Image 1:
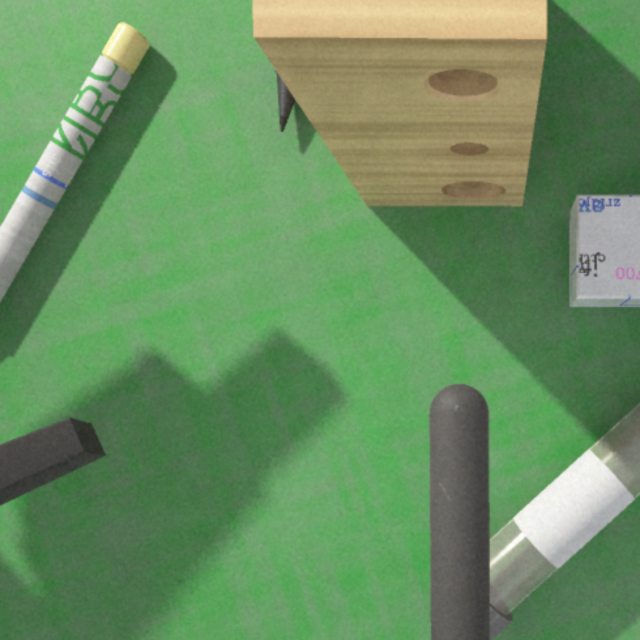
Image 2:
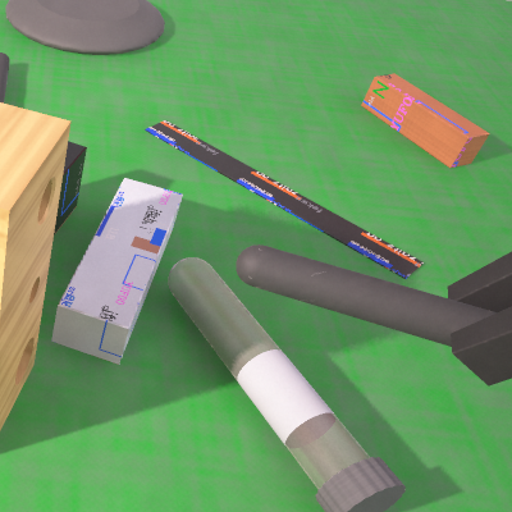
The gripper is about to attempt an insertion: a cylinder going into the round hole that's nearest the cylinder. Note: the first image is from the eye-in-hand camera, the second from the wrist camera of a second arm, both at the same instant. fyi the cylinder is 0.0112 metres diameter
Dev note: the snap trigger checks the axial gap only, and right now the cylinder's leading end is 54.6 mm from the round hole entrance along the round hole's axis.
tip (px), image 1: [459, 384]
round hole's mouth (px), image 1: [463, 86]
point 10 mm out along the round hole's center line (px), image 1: [463, 141]
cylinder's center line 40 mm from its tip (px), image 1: [460, 595]
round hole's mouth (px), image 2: [46, 201]
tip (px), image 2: [237, 259]
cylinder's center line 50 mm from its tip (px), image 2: [437, 319]
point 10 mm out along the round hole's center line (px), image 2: [80, 211]
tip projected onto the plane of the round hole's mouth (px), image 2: [45, 202]
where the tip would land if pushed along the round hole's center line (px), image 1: [457, 86]
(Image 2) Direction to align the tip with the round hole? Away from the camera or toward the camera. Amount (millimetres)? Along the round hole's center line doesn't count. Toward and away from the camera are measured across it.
away, 0.9 mm
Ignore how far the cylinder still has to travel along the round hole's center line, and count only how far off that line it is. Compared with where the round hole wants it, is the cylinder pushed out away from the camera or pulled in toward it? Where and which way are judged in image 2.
Pulled in
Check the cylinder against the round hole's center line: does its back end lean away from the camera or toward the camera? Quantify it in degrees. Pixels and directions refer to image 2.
0°
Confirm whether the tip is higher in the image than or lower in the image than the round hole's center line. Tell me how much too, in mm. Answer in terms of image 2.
lower, 0.5 mm
